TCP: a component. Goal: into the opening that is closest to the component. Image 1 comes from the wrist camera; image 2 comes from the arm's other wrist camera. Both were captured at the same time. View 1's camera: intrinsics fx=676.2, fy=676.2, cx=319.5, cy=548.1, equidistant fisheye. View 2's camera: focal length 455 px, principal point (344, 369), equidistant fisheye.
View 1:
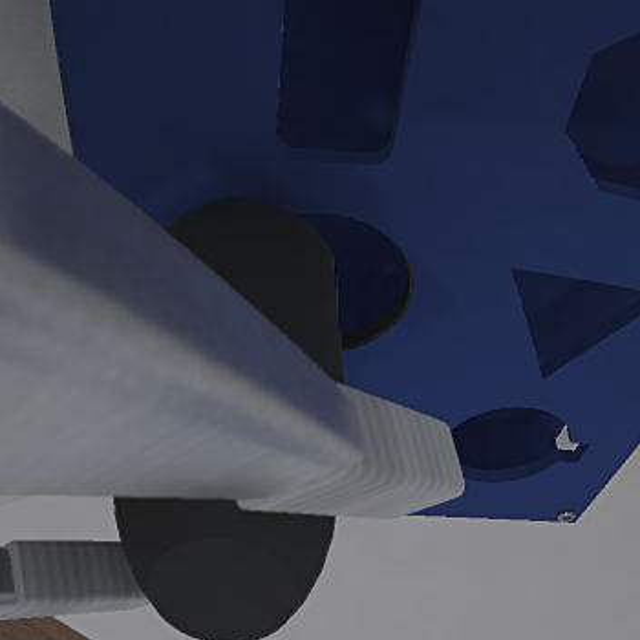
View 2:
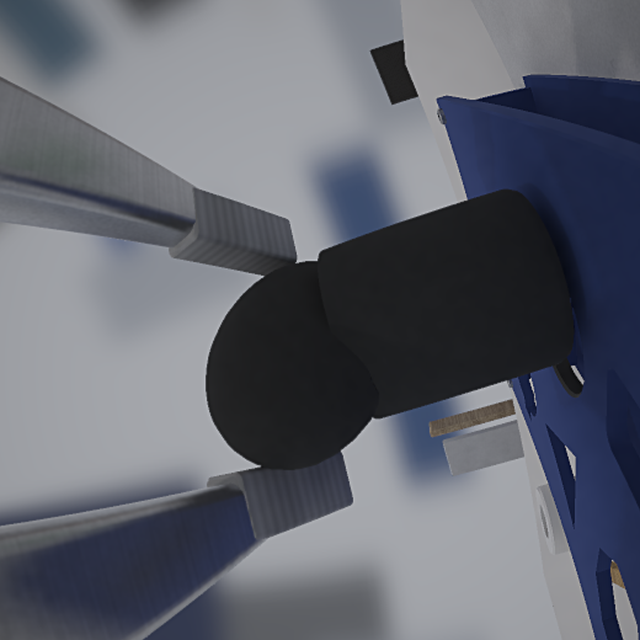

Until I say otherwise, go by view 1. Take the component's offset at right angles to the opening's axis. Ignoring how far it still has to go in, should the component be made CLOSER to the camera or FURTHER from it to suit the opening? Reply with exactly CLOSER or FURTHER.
FURTHER

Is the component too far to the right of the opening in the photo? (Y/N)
N

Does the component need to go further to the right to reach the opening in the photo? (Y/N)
Y

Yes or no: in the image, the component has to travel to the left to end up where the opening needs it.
No
